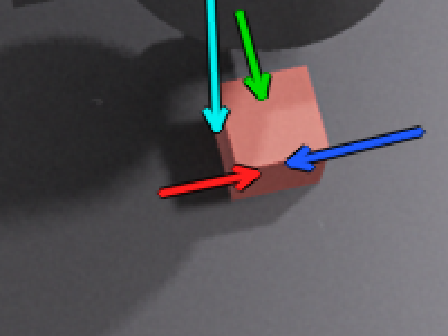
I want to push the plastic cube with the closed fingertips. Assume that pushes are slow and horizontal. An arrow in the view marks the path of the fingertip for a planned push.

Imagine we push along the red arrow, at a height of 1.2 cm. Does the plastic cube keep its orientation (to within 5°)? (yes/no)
no
